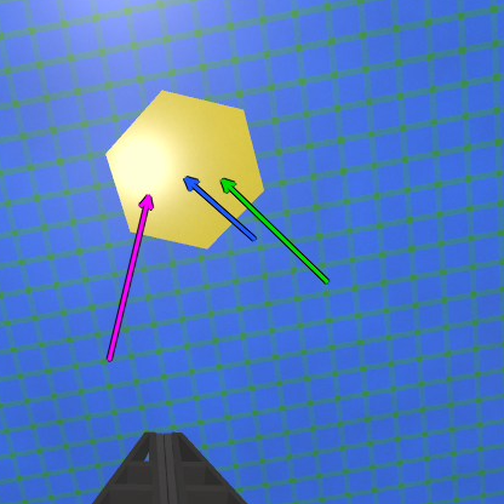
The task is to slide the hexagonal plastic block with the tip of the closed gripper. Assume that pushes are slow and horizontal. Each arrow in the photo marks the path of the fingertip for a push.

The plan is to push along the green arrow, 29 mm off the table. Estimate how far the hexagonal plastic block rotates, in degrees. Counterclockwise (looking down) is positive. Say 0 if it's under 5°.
6
